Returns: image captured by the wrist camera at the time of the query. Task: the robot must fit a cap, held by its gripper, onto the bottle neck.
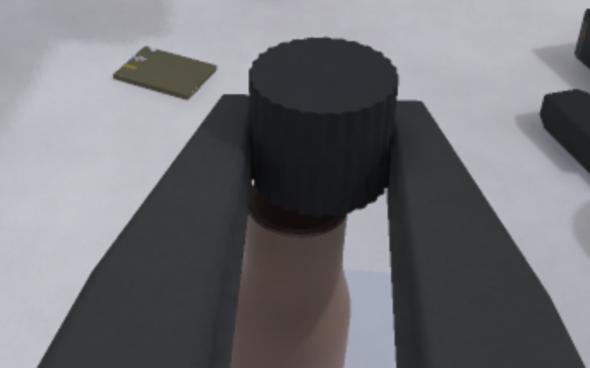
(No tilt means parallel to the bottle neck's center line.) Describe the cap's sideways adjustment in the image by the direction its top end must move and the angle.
Right, 3°
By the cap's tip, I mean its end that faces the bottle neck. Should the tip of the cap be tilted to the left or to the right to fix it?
The tip should be tilted to the left.
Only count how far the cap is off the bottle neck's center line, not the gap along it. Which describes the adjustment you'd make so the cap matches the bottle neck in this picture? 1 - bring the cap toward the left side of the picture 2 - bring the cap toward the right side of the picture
1
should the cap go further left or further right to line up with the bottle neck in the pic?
further left
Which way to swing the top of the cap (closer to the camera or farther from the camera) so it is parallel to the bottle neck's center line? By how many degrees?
closer, 1°
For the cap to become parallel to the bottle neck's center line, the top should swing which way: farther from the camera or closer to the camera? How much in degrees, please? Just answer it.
closer, 1°
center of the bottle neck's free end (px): [296, 201]
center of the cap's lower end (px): [319, 171]
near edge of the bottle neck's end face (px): [293, 235]
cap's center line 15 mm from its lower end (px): [322, 92]
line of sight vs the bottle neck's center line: 51°
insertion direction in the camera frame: [-0.03, 0.84, 0.54]
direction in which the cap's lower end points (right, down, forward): [0.01, 0.85, 0.53]
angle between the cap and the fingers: 90°
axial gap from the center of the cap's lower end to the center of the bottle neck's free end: 0.0066 m
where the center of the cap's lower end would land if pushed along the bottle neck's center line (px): [316, 203]
